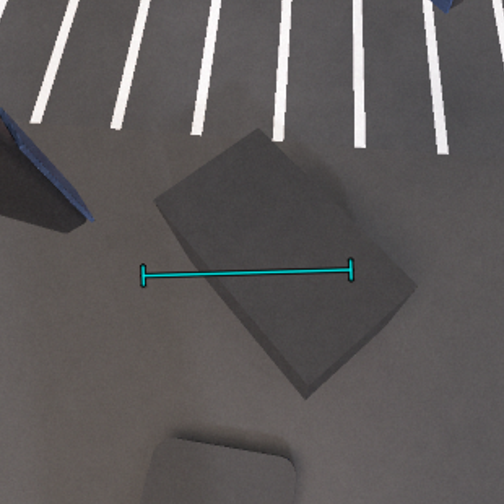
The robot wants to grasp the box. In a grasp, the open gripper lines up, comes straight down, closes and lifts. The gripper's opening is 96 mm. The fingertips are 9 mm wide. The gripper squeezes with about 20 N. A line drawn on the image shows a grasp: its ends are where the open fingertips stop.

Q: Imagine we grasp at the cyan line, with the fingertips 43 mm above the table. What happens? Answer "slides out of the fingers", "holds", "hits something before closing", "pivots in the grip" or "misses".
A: hits something before closing
